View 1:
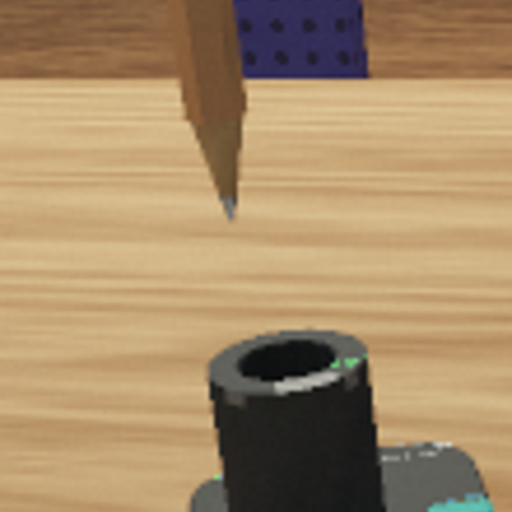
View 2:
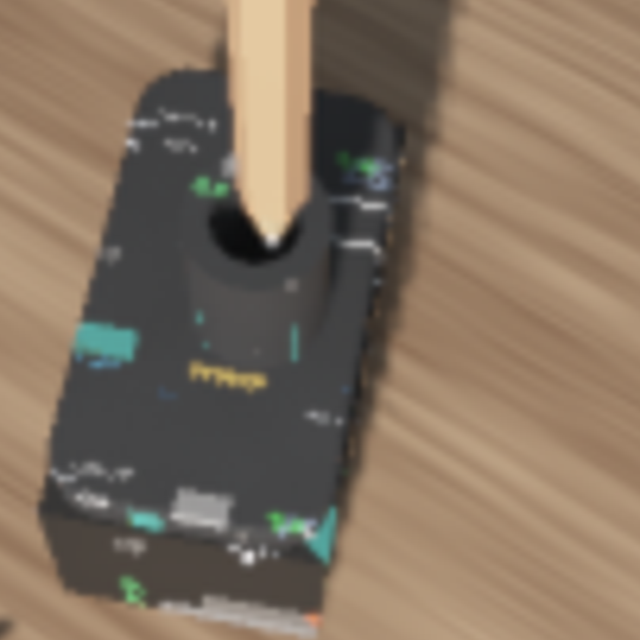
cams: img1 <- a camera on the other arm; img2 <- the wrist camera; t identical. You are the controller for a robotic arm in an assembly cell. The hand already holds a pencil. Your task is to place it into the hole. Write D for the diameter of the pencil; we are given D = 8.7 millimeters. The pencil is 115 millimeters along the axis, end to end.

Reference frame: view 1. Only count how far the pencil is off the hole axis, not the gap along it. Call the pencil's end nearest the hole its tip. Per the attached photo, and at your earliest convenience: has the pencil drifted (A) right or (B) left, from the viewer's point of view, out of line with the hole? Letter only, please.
B
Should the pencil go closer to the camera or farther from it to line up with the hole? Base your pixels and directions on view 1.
Closer
